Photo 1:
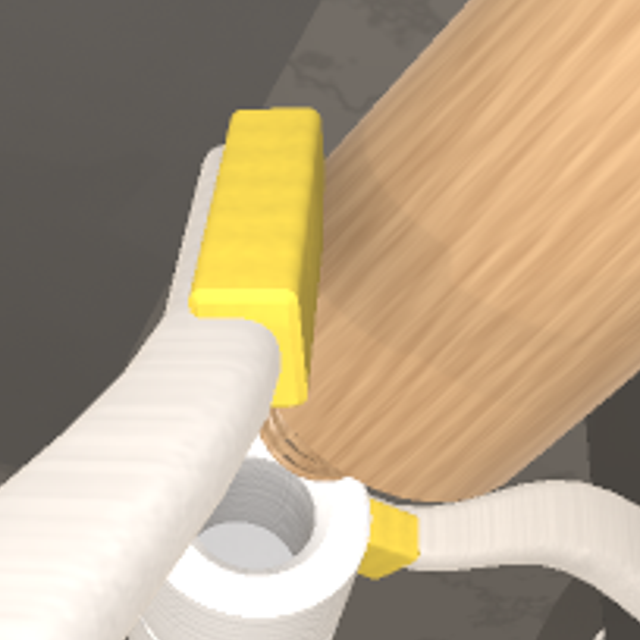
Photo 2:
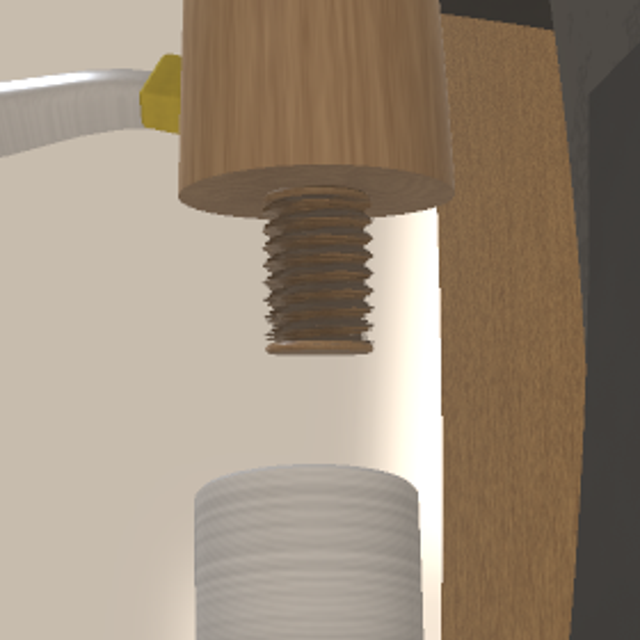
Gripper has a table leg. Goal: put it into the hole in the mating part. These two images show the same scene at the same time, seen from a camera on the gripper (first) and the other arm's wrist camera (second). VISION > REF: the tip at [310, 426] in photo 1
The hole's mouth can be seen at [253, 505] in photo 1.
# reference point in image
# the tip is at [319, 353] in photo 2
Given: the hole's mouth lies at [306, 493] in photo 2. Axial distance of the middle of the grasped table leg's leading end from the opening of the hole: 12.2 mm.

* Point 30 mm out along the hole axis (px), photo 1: [296, 306]
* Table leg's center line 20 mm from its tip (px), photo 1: [442, 300]
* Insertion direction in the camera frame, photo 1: [-0.23, 0.70, 0.67]
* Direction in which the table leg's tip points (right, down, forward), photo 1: [-0.53, 0.61, 0.58]
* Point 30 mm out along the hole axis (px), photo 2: [298, 198]
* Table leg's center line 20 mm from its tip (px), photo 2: [315, 136]
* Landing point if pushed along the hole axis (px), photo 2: [323, 484]
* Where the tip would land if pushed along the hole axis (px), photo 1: [292, 496]
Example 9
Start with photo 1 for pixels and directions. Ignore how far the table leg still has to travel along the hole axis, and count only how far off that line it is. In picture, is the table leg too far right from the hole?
Yes
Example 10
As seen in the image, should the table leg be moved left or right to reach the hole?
Left
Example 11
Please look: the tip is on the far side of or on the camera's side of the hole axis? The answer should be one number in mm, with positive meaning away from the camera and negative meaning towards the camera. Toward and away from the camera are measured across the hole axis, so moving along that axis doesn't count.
1.7
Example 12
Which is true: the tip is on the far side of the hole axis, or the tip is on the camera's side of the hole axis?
Far side
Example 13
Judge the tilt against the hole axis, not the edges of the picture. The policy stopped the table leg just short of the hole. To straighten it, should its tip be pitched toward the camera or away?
Its tip should be pitched away from the camera.
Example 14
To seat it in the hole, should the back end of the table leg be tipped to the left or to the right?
left
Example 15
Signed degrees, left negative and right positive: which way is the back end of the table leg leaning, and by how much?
+19°
